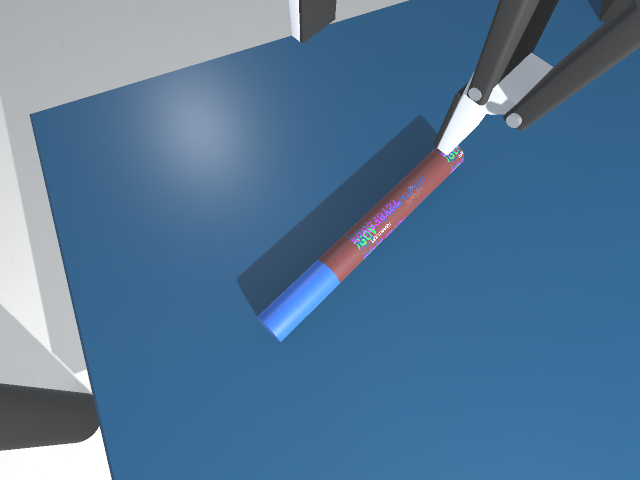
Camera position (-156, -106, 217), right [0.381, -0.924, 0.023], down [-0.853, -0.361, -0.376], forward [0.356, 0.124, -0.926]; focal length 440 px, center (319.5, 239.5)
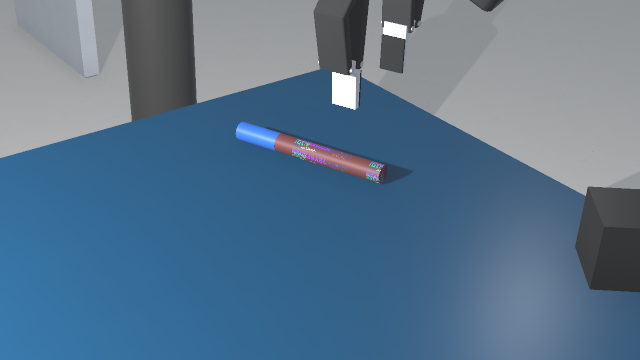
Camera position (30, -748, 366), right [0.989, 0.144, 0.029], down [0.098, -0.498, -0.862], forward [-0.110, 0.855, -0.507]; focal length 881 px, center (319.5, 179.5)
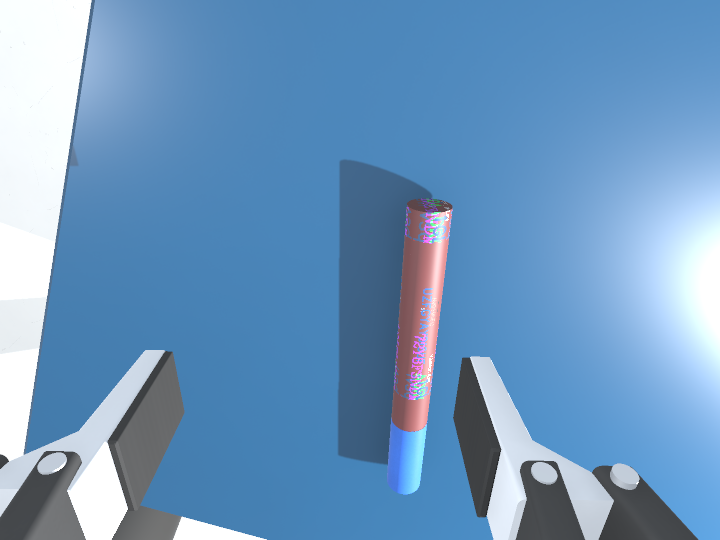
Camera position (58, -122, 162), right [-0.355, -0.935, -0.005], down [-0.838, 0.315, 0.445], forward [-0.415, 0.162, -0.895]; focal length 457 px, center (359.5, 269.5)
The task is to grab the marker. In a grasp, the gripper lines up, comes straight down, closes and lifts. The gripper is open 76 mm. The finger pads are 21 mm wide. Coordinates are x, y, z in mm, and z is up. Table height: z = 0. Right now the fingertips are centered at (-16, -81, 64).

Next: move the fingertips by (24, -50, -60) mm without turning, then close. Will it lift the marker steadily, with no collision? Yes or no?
Yes

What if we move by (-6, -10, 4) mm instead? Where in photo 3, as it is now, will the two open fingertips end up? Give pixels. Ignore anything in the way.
(218, 397) and (501, 403)
